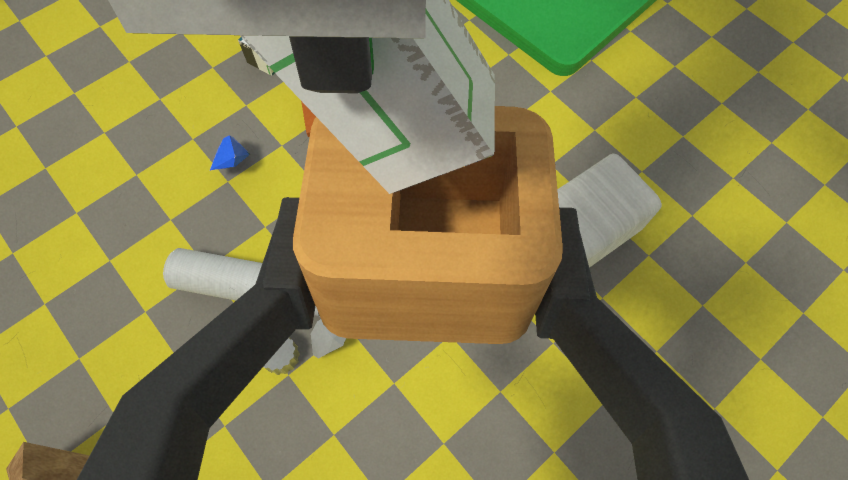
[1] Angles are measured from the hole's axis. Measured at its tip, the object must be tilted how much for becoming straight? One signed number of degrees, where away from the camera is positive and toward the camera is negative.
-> +8°
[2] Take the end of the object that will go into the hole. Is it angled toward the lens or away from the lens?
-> Toward the lens
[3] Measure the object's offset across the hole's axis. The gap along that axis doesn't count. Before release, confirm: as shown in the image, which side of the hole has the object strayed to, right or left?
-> Left
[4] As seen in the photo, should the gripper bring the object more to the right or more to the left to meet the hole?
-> It should bring it more to the right.
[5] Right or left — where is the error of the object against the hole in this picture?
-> Left
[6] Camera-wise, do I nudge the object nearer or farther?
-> nearer
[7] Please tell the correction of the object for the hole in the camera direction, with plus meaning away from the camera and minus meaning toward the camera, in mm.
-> -3.8 mm
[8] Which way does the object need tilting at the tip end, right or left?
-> Left
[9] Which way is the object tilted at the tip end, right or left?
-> Right
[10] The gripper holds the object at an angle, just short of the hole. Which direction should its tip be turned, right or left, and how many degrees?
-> Left, 34 degrees
